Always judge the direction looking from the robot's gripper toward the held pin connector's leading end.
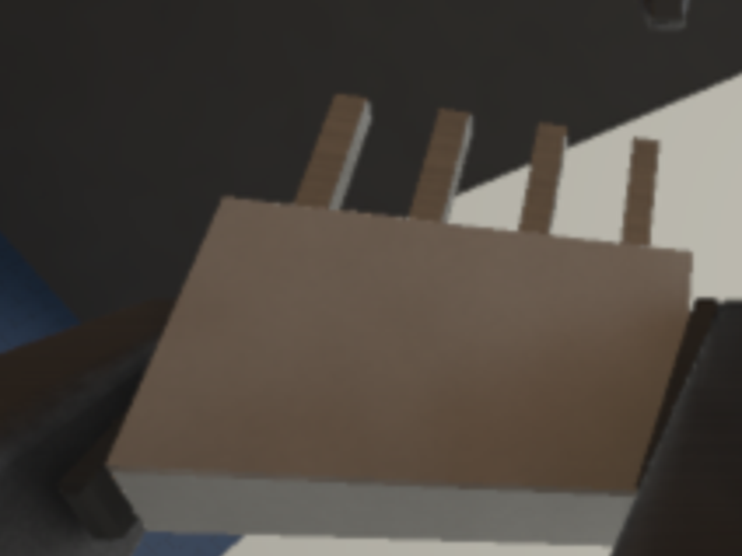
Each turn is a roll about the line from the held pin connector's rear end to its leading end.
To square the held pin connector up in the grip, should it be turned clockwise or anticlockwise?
Anticlockwise

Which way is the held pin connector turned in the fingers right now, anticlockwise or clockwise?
Clockwise
